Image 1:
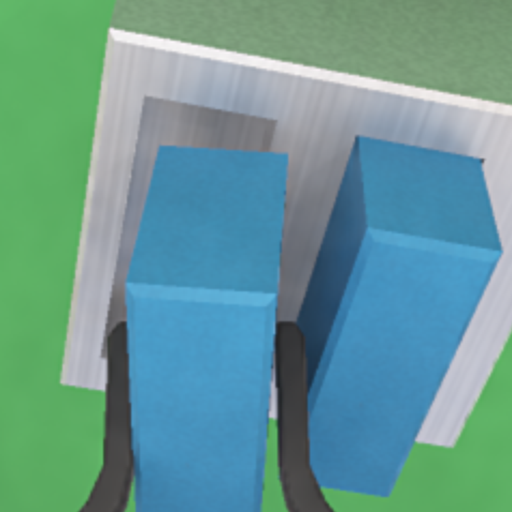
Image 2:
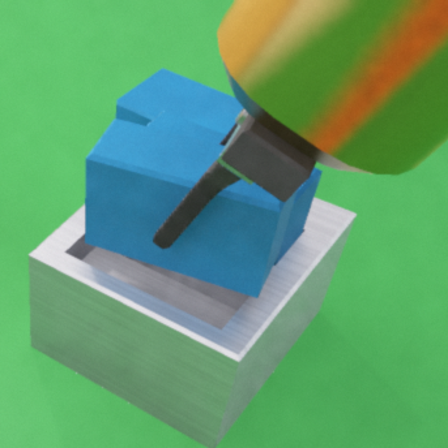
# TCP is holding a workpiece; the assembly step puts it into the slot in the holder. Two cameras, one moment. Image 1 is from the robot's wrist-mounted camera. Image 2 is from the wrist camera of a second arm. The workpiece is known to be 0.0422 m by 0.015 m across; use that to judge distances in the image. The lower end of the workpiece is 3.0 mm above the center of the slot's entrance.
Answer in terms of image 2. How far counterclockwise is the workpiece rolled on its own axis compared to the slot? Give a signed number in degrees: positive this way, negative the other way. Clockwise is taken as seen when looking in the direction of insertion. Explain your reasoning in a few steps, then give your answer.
Across its leading end, its midline runs from [101, 227] to [263, 277]
Matched to the slot, that would run from [108, 218] to [257, 287]
So it's rolled about 10° counterclockwise
So: 10
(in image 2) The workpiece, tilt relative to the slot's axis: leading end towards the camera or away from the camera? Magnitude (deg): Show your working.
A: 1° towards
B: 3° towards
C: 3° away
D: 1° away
If it were straight, the workpiece would be seen about 48° from end-on
It's seen about 45° from end-on
Its tail end leans 48 - 45 = 3° towards the camera, so its leading end points away from the camera
So: C
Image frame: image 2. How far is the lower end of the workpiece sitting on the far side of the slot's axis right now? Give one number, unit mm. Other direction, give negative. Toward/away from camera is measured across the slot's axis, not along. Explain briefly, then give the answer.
Image 2: leading end at [179, 251], slot at [156, 270]
Image 1: leading end at [220, 285], slot at [180, 250]
Let g be the gap along the axis, d the offset away from image 2's camera, and s the offset to the right in image 2
s ≈ 4.4 mm
In image 2 it looks 5.1 mm out along the axis: 0.72 g + 0.69 d - 0.01 s = 5.1
In image 1 it looks 5.6 mm across the axis (right is positive): 0.94 d + 0.35 s = 5.6
Solving: g = 3.0 mm, d = 4.3 mm
So: 4.3
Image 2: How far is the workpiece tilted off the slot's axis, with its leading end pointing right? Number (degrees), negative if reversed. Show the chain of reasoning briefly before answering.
Leading end at [179, 251]
20 mm back along its center line: [188, 186]
If it were straight, that would be at [190, 184]
The difference has a component of 2.0 px left
At about 4.71 px/mm, that's 2.0 / 4.71 = 0.4 mm
Its tail end leans asin(0.4 / 20) = 1° that way, so its leading end points right
So: 1
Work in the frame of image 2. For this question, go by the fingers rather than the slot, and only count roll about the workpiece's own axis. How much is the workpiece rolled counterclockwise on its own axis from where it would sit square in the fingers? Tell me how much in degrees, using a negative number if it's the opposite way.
-1
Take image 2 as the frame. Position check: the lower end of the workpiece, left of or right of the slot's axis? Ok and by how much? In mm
Right, 4.4 mm
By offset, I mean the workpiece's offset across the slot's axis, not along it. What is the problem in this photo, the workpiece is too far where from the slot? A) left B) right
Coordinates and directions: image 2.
B
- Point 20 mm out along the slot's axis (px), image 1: [169, 355]
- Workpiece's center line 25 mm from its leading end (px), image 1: [200, 423]
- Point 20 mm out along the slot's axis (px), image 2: [166, 204]
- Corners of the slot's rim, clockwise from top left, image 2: [64, 252], [100, 218], [255, 289], [221, 330]
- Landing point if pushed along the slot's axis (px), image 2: [177, 260]
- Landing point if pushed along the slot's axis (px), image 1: [221, 270]
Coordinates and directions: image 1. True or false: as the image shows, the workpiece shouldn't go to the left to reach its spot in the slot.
False
